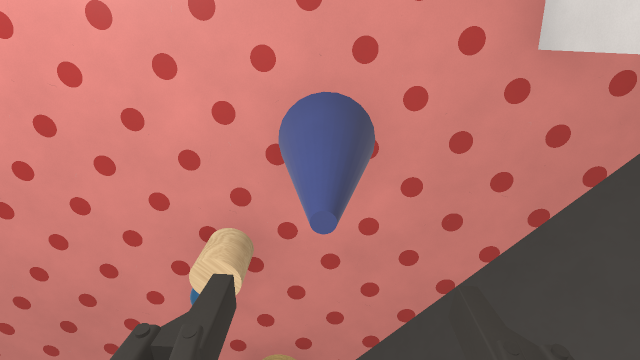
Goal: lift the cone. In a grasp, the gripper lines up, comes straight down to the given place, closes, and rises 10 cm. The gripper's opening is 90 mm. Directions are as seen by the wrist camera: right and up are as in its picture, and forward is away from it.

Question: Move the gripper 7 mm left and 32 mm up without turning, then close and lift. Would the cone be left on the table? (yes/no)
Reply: yes

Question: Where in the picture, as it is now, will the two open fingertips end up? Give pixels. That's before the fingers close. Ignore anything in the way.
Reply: (218, 215) and (436, 225)

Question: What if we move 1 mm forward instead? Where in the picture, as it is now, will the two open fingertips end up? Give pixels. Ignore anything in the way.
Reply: (236, 290) and (450, 301)

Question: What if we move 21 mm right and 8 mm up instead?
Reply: (284, 271) and (502, 282)

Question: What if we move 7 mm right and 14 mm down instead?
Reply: (252, 324) and (469, 335)

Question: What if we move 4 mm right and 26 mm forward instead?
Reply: (258, 272) and (438, 281)

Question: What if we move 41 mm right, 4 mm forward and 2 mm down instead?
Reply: (333, 293) and (544, 303)

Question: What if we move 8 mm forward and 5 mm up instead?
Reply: (240, 273) and (444, 283)

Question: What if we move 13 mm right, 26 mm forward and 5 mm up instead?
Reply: (275, 263) and (457, 272)

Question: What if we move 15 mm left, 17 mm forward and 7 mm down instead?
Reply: (213, 294) and (405, 303)
